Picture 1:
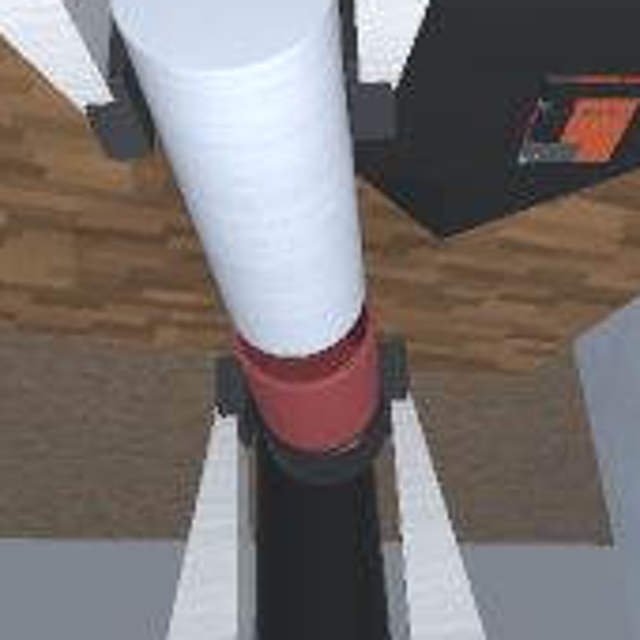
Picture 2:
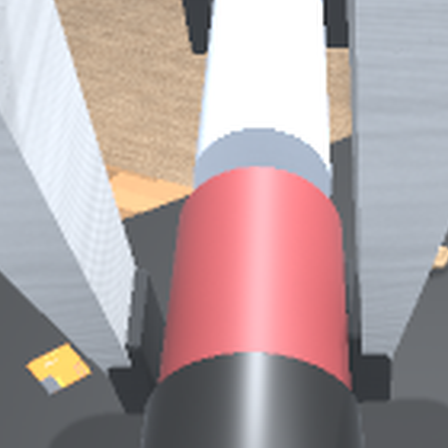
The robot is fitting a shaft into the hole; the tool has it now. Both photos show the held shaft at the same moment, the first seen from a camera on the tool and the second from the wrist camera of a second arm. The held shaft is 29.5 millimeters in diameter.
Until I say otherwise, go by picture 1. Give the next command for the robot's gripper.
It's lined up and straight, so guide it straight in.
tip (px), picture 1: [295, 290]
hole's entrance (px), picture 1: [302, 318]
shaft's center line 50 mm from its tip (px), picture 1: [267, 170]
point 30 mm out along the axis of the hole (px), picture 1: [288, 260]
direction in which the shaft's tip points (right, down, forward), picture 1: [0.00, 0.55, 0.84]
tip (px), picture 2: [262, 186]
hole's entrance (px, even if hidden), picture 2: [261, 233]
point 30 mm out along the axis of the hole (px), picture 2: [264, 145]
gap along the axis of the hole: 15.1 mm
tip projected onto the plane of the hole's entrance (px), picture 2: [261, 233]
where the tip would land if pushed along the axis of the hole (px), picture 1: [302, 318]
